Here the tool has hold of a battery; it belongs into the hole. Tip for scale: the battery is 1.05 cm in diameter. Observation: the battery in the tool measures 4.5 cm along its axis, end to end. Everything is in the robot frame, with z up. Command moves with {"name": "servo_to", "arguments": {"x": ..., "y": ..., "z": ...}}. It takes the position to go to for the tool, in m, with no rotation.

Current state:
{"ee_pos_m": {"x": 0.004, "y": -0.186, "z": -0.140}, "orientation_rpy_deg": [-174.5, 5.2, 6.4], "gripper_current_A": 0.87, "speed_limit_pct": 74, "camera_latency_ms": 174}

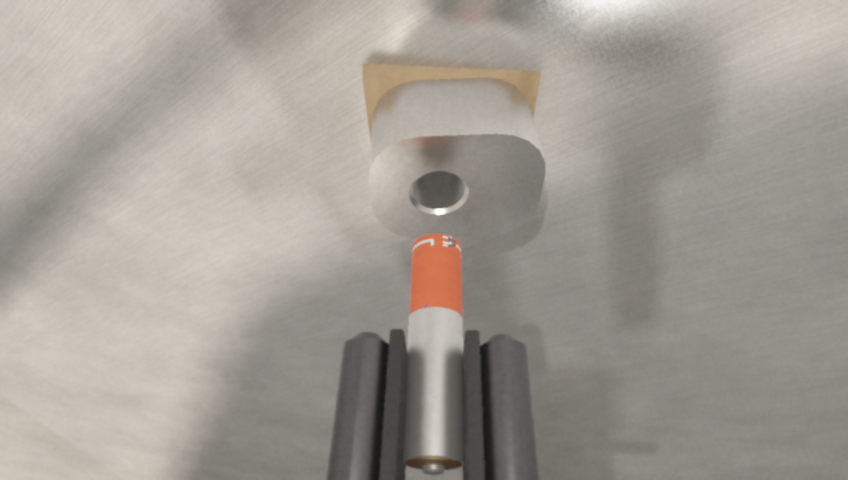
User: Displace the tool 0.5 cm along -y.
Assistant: {"name": "servo_to", "arguments": {"x": 0.004, "y": -0.191, "z": -0.140}}

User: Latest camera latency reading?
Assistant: 174 ms
